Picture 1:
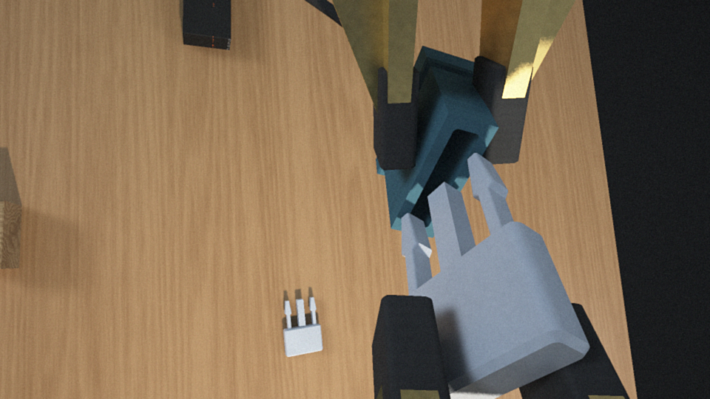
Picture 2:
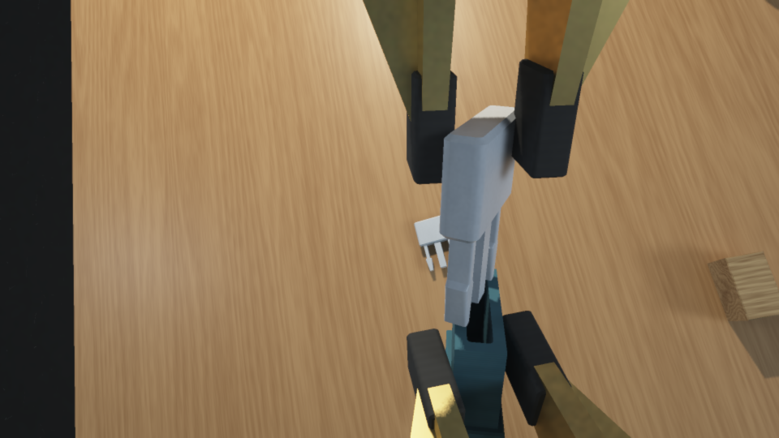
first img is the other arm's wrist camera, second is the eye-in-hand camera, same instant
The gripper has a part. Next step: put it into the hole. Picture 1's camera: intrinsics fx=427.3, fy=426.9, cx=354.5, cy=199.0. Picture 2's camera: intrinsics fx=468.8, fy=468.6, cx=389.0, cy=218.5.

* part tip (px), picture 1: [444, 193]
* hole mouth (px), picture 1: [439, 182]
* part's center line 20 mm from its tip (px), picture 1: [460, 268]
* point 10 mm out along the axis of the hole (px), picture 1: [448, 214]
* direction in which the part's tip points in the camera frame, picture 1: [0.01, -0.66, 0.75]
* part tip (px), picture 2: [470, 296]
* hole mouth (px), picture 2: [478, 304]
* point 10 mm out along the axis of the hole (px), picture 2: [481, 267]
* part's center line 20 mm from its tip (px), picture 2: [477, 218]
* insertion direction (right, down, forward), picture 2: [0.02, 0.89, 0.46]
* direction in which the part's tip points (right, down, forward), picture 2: [0.00, 0.90, 0.43]
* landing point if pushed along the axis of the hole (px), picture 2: [470, 299]
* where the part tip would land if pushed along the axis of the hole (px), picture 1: [443, 191]
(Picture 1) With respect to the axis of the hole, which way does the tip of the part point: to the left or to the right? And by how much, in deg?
right, 2°
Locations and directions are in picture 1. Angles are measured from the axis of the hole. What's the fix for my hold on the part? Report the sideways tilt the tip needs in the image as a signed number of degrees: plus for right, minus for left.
-2°
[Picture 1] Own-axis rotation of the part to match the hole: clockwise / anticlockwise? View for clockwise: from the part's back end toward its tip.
anticlockwise
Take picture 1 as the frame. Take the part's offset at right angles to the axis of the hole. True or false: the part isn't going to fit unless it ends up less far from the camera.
True
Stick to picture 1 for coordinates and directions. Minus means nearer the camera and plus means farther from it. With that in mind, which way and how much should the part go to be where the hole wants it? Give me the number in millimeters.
-2.5 mm
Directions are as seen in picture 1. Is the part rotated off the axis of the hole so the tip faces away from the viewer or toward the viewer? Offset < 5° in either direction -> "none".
none
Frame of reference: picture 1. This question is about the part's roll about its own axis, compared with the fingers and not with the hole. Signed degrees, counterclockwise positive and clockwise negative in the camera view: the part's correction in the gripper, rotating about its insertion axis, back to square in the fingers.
31°
